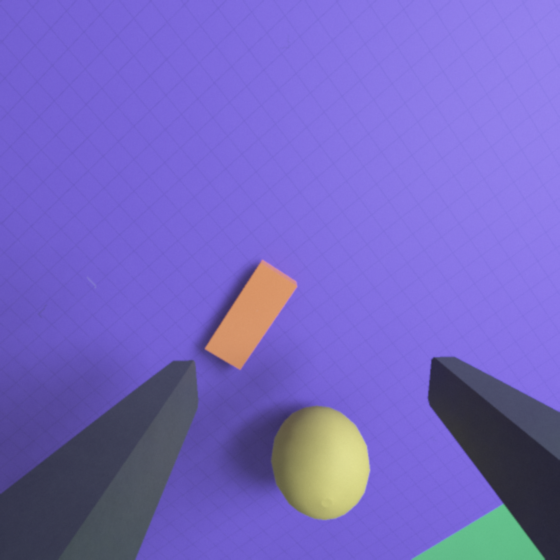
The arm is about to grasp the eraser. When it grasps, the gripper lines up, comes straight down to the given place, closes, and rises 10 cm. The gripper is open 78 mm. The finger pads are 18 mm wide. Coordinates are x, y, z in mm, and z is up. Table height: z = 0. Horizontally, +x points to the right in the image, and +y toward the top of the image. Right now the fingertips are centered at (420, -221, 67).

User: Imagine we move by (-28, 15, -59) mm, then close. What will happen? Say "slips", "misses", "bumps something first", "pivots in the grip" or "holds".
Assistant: holds

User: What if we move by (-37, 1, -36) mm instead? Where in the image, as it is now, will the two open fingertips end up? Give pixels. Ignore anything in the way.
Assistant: (137, 336) and (309, 334)

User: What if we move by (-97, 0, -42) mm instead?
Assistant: (18, 334) and (181, 332)

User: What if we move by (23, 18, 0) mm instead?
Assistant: (264, 333) and (505, 329)
